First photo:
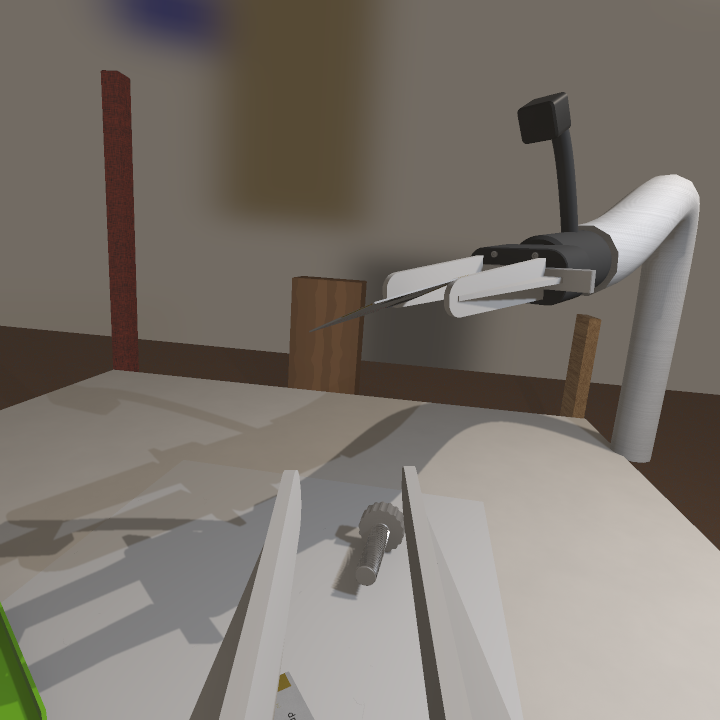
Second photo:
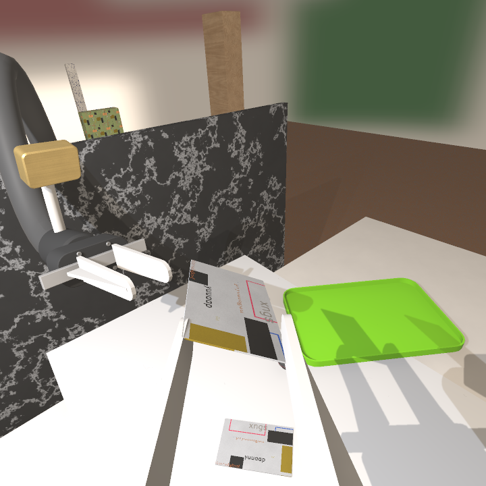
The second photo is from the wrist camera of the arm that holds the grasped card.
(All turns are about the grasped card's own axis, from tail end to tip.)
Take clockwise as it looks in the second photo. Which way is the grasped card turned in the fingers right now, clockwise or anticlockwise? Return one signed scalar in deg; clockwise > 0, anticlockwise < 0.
23
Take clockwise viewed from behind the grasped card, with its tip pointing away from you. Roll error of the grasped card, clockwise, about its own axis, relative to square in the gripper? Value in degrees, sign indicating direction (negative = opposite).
23
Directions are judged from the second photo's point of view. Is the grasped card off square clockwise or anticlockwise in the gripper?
Clockwise
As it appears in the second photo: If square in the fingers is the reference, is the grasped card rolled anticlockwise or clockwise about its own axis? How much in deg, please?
Clockwise, 23 degrees
